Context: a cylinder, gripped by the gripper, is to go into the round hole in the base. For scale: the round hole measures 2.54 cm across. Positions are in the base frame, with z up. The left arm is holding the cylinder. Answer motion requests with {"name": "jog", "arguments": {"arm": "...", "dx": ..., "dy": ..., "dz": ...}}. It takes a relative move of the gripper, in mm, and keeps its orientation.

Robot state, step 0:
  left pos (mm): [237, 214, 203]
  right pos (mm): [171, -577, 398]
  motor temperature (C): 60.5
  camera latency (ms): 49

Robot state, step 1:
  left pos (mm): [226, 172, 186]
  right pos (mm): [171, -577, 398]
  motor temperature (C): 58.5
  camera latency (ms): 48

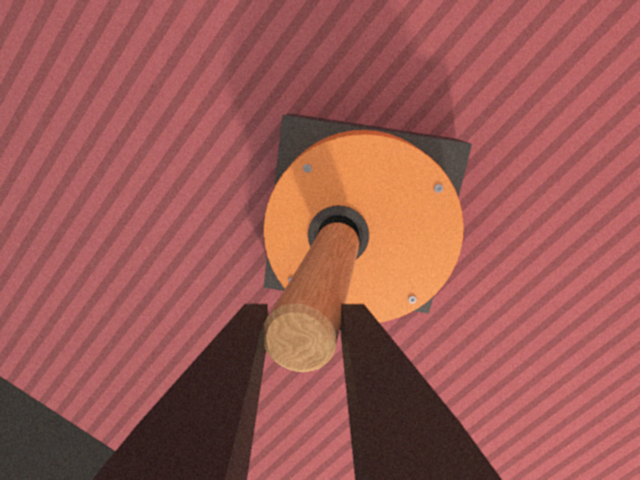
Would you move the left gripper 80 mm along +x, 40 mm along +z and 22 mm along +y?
{"name": "jog", "arguments": {"arm": "left", "dx": 80, "dy": 22, "dz": 40}}
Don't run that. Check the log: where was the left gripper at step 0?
[237, 214, 203]
